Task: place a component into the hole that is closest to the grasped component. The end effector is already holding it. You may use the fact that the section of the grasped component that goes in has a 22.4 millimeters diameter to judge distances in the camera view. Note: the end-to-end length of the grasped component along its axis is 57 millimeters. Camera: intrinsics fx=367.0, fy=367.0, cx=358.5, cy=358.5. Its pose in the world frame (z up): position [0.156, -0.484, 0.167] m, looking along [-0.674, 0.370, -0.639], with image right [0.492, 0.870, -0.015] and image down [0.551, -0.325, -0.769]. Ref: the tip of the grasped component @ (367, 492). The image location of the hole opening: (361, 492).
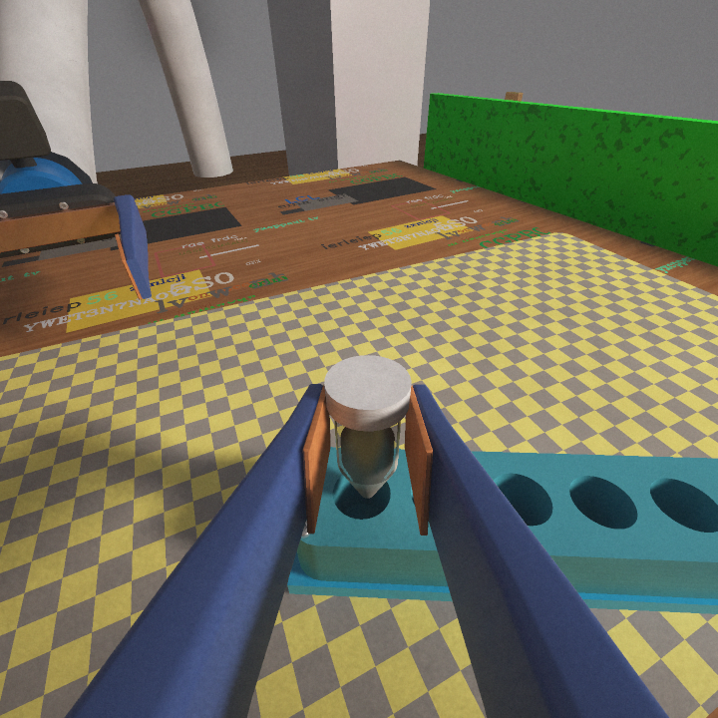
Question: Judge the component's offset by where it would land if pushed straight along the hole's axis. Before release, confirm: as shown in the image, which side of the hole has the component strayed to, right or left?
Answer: Right
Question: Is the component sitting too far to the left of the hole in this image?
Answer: No
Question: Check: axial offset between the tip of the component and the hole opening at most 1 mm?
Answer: Yes
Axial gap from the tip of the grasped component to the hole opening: 0.1 mm
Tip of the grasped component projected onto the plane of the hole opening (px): (367, 492)
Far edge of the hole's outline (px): (361, 468)
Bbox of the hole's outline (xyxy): [332, 468, 390, 519]
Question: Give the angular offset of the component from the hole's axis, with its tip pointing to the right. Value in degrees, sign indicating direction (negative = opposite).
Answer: 0
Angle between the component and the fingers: 72°
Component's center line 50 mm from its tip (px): (367, 398)
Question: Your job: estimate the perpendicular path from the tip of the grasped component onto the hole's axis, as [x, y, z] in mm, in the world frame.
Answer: [-1.1, -2.0, 0.0]
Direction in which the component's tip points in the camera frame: [0.01, 0.82, 0.58]
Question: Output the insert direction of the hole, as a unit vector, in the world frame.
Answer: [0.07, -0.04, -1.00]
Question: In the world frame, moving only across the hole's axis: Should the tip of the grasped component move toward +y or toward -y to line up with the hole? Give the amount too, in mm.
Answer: -y, 2.0 mm
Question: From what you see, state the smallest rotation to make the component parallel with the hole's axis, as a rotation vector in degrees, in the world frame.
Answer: [0, 0, 0]
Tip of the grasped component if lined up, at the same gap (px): (361, 492)
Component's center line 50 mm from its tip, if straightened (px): (367, 398)
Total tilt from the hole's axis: 0°
